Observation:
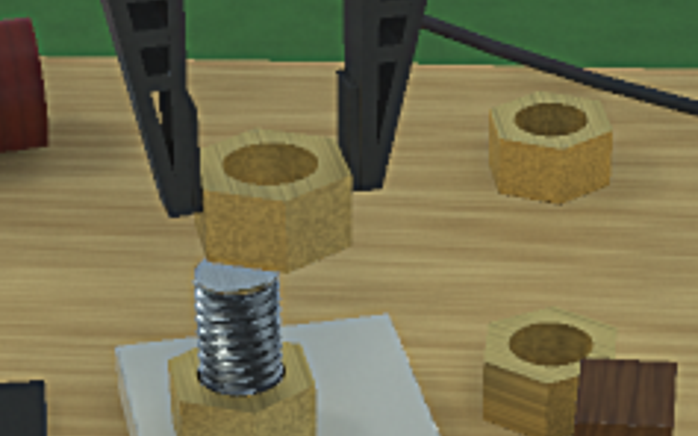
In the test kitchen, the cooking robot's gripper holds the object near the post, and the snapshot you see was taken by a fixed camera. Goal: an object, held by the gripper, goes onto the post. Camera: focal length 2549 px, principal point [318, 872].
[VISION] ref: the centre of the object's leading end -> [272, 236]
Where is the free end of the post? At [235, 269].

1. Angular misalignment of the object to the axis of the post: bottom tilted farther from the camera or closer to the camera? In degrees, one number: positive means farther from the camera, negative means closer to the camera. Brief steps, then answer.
If it were straight, the object would be seen about 62° from end-on
It's seen about 63° from end-on
Its top leans 63 - 62 = 1° farther from the camera, so its bottom points closer to the camera
Answer: -1

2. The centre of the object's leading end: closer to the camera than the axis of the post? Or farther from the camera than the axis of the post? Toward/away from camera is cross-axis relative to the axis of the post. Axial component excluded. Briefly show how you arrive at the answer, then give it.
Bottom at [272, 236], post at [235, 269]
Gap along the axis ≈ 10.7 mm
Pushed straight on, it lands at [274, 290]
Its miss has a component of 22.3 px closer to the camera
Scale that way ≈ 2.76 px/mm
Offset = 22.3 / 2.76 = 8.1 mm
Answer: closer
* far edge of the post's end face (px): [235, 250]
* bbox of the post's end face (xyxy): [196, 250, 275, 289]
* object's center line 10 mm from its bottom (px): [270, 183]
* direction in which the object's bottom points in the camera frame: [0.02, 0.76, 0.65]
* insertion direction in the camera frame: [0.02, 0.74, 0.67]
